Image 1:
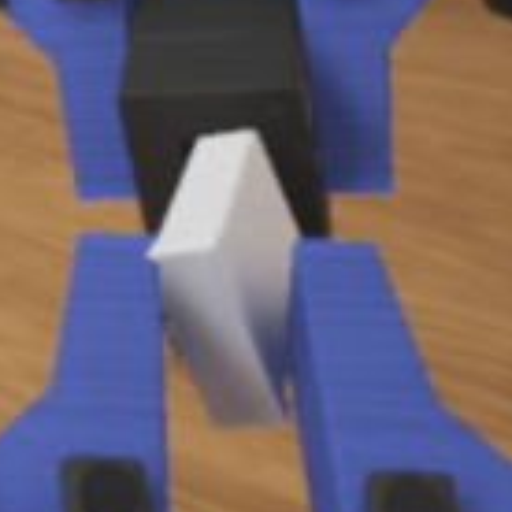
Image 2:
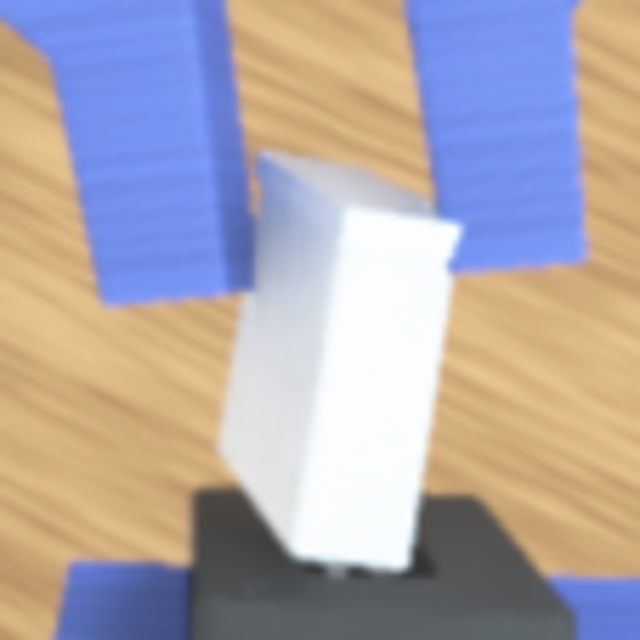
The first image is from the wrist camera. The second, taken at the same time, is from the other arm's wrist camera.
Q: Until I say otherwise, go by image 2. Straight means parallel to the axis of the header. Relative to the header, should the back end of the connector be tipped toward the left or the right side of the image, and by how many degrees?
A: Toward the left side, 10.4 degrees

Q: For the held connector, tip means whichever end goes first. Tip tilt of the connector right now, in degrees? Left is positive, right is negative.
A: +10.4°

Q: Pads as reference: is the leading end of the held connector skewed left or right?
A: Left

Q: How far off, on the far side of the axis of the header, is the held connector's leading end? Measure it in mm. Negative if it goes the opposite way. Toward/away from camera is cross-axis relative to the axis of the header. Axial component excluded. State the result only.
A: -2.5

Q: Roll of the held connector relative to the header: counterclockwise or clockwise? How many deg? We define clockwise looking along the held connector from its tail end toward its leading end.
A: Counterclockwise, 14.2°

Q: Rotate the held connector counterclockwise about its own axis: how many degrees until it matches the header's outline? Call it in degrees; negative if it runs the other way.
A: -14.2

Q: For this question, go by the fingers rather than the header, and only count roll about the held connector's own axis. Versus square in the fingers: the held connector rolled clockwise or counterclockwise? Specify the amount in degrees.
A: Counterclockwise, 23.9°

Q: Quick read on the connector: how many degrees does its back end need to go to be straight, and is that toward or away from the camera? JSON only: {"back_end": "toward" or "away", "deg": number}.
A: {"back_end": "away", "deg": 6.5}
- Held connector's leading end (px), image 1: (254, 202)
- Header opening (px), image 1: (227, 202)
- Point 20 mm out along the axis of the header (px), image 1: (222, 351)
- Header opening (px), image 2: (357, 539)
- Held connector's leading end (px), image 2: (304, 507)
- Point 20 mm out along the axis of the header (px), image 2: (349, 227)
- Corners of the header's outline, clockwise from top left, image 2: (285, 506), (402, 510), (442, 578), (304, 573)
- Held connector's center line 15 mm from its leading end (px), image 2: (341, 277)
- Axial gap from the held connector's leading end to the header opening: 2.3 mm
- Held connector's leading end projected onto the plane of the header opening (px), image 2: (305, 545)
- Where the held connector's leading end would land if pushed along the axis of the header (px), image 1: (254, 187)
